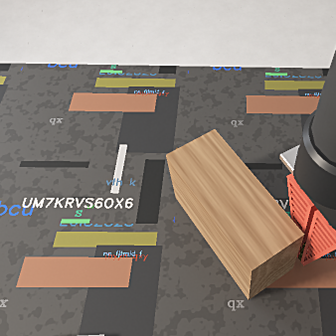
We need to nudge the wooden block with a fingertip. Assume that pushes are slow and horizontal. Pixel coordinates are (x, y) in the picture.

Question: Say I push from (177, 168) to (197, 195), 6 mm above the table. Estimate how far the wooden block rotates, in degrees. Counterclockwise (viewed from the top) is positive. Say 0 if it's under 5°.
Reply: 0
